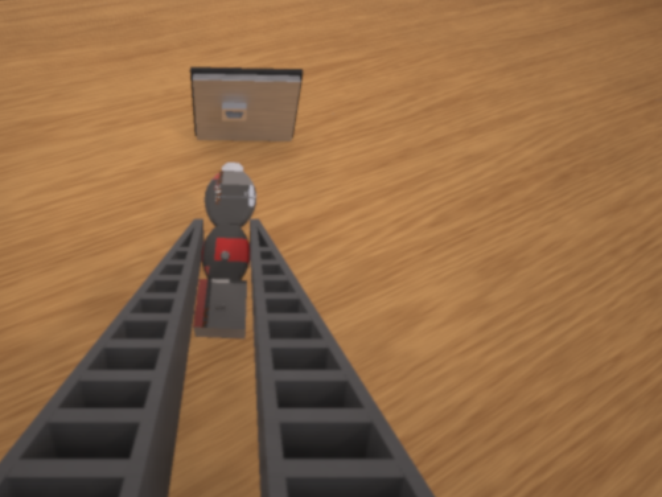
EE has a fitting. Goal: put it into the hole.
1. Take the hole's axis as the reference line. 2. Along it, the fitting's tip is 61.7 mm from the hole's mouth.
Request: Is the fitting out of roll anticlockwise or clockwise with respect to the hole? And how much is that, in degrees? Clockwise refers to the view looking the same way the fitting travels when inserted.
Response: Anticlockwise, 1 degree
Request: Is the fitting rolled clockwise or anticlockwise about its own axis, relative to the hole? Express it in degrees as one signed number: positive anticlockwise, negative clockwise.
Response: 1
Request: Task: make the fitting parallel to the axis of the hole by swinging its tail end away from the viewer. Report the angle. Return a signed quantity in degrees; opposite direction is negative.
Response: -2
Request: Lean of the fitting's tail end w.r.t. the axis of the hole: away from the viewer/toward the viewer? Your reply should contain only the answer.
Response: Away
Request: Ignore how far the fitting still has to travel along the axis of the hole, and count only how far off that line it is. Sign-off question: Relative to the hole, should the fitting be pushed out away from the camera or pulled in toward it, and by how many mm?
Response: Out away from the camera, 12.2 mm
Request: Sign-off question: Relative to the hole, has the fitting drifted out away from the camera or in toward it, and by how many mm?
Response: In toward the camera, 12.2 mm
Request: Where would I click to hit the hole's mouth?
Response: [234, 114]
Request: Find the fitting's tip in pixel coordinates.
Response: [233, 164]
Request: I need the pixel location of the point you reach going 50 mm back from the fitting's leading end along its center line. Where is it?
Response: [226, 246]
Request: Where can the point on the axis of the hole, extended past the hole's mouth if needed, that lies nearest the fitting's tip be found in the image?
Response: [233, 181]
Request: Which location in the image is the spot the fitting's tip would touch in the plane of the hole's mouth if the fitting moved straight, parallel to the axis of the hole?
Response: [234, 98]
